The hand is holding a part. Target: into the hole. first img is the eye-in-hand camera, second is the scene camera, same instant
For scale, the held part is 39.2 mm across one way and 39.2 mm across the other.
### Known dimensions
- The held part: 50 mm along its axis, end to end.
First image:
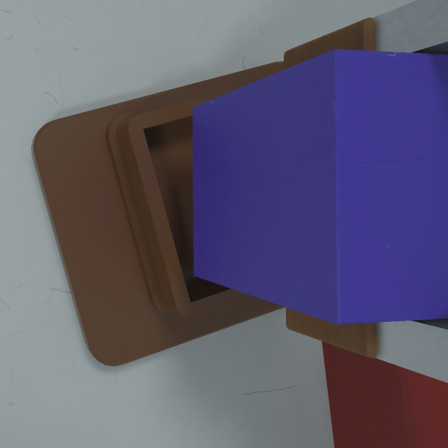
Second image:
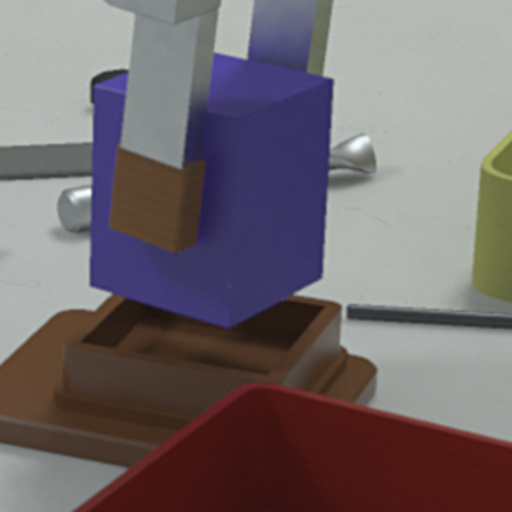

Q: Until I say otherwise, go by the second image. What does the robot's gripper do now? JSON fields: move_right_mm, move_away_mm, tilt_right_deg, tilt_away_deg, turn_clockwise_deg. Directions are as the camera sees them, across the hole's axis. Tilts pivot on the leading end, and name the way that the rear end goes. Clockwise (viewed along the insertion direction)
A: {"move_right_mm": 0.0, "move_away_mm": 0.0, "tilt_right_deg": 0, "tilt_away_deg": 0, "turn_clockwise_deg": -16}
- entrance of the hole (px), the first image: (247, 191)
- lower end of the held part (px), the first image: (269, 191)
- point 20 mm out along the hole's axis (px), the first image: (293, 190)
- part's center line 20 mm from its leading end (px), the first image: (324, 189)
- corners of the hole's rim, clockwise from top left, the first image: (143, 128), (301, 85), (344, 250), (190, 302)
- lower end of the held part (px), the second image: (206, 283)
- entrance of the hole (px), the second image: (204, 323)
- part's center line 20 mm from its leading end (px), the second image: (209, 203)
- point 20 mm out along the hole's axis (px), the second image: (207, 244)
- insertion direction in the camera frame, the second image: [0.01, 0.93, 0.36]
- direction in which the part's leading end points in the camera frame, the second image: [0.01, 0.93, 0.36]
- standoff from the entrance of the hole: 10.3 mm
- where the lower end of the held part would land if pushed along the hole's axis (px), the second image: (204, 323)
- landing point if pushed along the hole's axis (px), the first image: (247, 191)
